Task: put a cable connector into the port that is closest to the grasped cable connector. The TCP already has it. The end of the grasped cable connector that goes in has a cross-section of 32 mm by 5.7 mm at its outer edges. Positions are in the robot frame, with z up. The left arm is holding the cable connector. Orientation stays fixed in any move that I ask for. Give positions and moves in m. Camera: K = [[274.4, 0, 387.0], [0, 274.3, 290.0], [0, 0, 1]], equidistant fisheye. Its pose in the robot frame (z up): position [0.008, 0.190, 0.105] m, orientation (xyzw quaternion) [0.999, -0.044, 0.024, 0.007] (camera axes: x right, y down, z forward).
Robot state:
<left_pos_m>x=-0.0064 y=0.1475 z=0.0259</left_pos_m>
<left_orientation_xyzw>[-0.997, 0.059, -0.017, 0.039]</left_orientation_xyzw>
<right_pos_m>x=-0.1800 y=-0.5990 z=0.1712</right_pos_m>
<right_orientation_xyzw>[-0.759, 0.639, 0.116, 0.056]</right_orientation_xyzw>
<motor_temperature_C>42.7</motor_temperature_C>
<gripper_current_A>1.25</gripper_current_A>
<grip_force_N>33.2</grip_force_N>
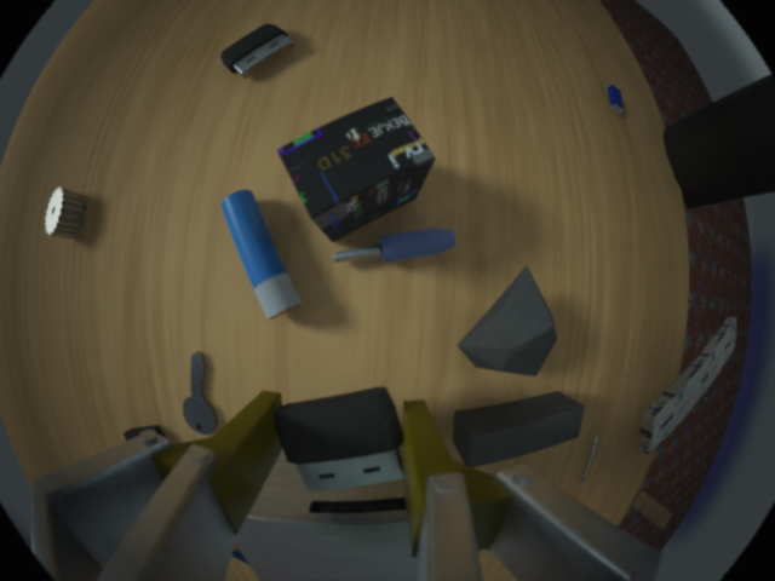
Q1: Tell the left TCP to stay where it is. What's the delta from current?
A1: x=0.0000 y=0.0000 z=0.0000
